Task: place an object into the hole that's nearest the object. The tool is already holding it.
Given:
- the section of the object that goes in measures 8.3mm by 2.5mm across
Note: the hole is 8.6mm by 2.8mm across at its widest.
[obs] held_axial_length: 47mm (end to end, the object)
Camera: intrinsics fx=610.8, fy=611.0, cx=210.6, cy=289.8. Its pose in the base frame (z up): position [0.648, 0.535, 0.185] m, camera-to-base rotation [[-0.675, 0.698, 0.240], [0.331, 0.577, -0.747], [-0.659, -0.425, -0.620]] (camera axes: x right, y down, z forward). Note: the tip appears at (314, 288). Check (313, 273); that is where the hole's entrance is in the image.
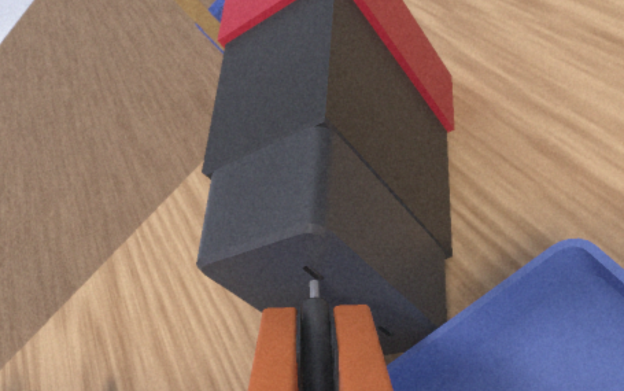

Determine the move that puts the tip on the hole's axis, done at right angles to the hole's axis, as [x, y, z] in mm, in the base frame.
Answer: [-0.2, 0.1, 1.2]

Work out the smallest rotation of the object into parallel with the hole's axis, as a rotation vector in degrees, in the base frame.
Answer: [-2, 2, -8]

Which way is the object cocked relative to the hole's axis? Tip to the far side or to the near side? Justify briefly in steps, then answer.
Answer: Tip at (314, 288)
20 mm back along its center line: (317, 351)
If it were straight, that would be at (309, 355)
The difference has a component of 3.6 px to the near side
At about 1.47 px/mm, that's 3.6 / 1.47 = 2.4 mm
Its tail end leans asin(2.4 / 20) = 7° that way, so its tip points to the far side
Final answer: far side

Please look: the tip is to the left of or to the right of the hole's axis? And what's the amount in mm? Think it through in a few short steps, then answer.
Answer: Tip at (314, 288), hole at (313, 273)
Gap along the axis ≈ 4.1 mm
Pushed straight in, it lands at (315, 275)
Its miss has a component of 1.8 px right
Scale that way ≈ 3.66 px/mm
Offset = 1.8 / 3.66 = 0.5 mm
Final answer: right, 0.5 mm

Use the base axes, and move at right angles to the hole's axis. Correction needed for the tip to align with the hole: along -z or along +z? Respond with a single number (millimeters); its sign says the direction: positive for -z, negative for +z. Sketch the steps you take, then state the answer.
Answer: Move right ≈ -0.5 mm, along [-0.65, 0.49, -0.58]
Move to the far side ≈ -1.1 mm, along [0.46, -0.35, -0.82]
z: -0.5 × -0.58 + -1.1 × -0.82 = 1.2 mm
Final answer: -1.2

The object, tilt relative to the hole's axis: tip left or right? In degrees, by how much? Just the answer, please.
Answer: left, 5 degrees

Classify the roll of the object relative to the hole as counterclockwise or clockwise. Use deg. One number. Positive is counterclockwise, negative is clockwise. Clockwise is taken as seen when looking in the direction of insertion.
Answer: -32

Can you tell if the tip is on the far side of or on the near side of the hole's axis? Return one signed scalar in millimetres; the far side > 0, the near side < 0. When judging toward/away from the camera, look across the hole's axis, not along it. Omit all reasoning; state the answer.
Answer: 1.1

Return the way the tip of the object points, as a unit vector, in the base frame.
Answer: [-0.48, -0.88, -0.05]
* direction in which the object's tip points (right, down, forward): [0.06, -0.82, 0.57]
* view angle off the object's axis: 55 degrees
